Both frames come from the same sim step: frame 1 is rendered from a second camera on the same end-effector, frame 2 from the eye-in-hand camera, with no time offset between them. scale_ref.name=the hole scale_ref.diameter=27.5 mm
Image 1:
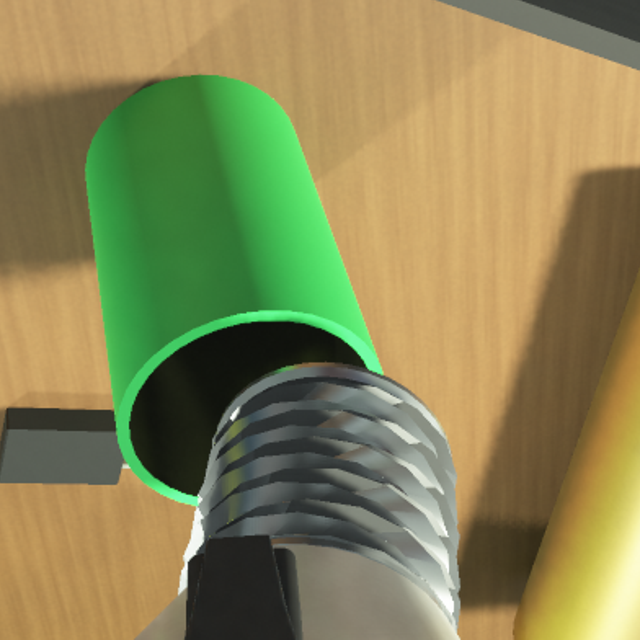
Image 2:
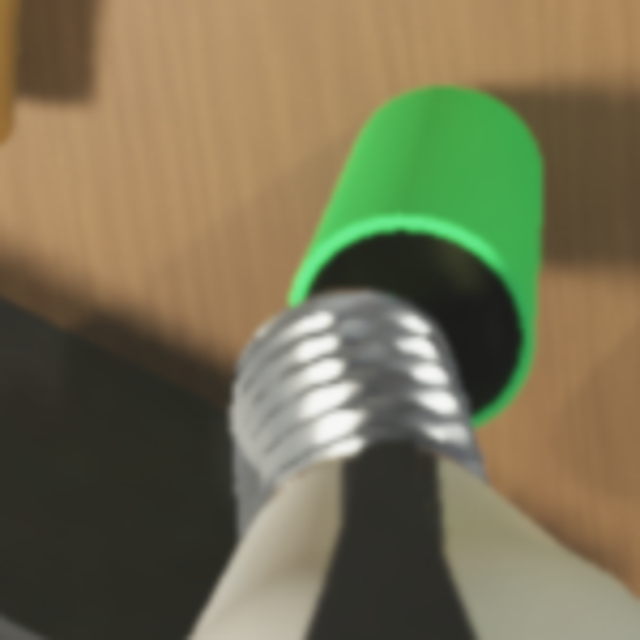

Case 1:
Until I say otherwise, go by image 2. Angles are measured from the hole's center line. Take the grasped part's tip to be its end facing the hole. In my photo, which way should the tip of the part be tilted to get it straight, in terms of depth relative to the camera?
Away from the camera
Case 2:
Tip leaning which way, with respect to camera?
Toward the camera.
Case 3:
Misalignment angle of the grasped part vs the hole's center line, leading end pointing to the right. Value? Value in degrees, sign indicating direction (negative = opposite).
-18.6
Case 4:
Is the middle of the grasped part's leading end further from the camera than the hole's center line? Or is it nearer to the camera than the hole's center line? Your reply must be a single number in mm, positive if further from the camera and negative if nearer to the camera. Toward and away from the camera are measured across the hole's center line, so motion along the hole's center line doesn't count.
3.2
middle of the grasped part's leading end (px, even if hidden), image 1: (332, 455)
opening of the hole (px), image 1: (252, 414)
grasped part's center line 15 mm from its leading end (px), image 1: (322, 563)
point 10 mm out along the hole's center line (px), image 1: (270, 486)
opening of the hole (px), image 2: (410, 331)
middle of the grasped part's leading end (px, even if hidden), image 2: (341, 376)
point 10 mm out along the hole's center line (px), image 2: (399, 377)
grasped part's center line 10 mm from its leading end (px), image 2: (353, 438)
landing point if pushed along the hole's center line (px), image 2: (353, 338)
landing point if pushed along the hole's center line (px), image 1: (314, 396)
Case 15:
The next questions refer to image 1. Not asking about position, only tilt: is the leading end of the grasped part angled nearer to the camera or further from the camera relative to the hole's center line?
further
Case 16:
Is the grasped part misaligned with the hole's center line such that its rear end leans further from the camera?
no
